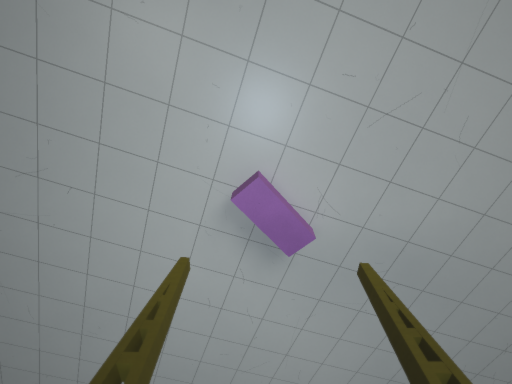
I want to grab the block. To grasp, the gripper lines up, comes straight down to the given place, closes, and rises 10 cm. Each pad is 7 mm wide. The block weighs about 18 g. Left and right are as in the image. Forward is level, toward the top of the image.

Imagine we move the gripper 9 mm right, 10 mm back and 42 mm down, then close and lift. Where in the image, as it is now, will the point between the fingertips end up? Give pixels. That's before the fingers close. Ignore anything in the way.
(284, 235)

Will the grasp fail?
Yes.

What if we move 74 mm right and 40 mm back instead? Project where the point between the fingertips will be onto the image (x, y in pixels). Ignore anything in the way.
(406, 324)

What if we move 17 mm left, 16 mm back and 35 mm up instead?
(235, 357)
